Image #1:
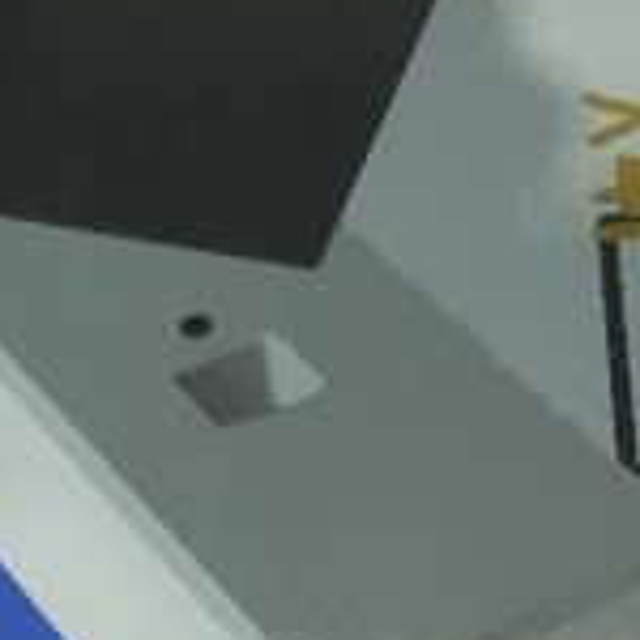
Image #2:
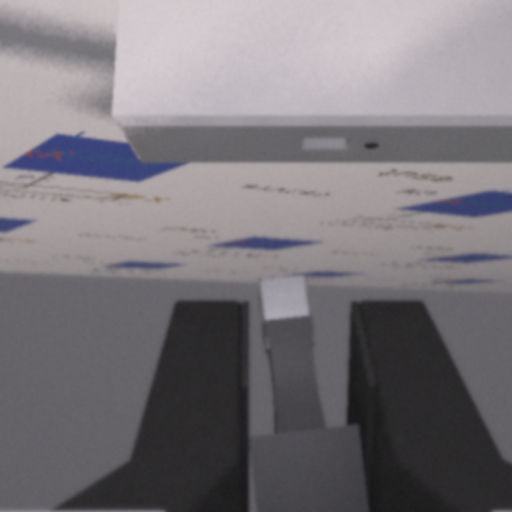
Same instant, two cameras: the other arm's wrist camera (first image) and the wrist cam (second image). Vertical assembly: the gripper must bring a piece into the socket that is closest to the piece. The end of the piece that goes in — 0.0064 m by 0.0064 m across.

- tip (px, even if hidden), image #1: (253, 169)
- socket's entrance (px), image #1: (247, 379)
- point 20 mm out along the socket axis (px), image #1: (198, 95)
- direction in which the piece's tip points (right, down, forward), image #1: [0.23, 0.71, 0.66]
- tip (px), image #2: (281, 281)
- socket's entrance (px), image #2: (326, 144)
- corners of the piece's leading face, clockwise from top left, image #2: (257, 279), (306, 274), (303, 283), (257, 288)
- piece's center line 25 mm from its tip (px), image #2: (306, 494)
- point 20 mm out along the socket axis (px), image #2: (331, 290)
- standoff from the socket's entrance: 19 mm
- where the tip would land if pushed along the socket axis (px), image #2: (279, 143)
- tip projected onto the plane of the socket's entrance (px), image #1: (296, 438)
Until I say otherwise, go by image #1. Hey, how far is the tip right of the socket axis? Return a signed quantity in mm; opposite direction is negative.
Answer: +2
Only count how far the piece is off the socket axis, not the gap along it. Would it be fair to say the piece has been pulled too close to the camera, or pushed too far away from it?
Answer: pulled
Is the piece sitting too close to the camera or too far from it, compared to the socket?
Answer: Too close
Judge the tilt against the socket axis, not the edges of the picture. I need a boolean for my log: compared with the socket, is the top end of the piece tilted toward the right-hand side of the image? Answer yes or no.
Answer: no
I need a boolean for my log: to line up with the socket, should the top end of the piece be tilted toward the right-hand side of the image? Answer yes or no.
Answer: yes
